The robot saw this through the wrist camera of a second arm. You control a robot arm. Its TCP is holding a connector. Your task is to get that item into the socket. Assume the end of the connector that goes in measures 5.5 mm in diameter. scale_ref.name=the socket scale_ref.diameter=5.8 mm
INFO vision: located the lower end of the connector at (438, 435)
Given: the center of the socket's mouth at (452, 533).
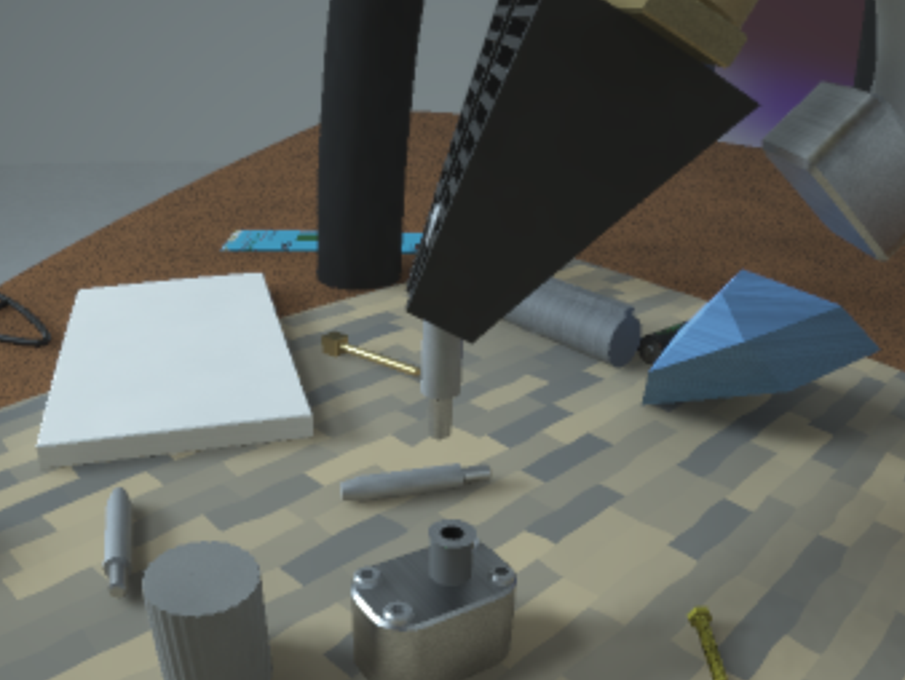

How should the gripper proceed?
Move the connector 4.1 mm right. Then push it straight in.
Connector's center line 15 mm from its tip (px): (441, 373)
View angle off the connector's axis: 61°
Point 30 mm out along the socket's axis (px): (458, 421)
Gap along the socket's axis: 26.3 mm
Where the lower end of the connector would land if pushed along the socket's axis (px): (435, 532)
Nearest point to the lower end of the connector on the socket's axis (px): (457, 436)
